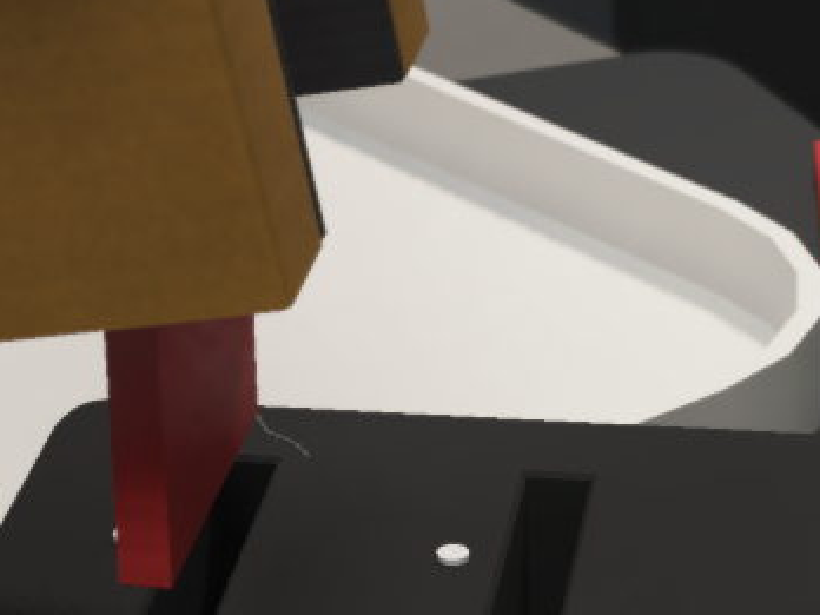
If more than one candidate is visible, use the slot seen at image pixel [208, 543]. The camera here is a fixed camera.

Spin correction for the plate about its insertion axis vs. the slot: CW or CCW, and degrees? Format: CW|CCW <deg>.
CCW 1.5
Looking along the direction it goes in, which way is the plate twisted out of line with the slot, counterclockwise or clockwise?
It's twisted 1.5° clockwise out of line.
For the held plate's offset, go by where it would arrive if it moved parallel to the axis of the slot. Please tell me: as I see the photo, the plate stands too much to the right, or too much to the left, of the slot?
Too much to the left
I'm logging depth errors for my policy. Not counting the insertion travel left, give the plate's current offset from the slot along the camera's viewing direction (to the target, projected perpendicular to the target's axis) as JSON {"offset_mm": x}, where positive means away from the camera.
{"offset_mm": -9}
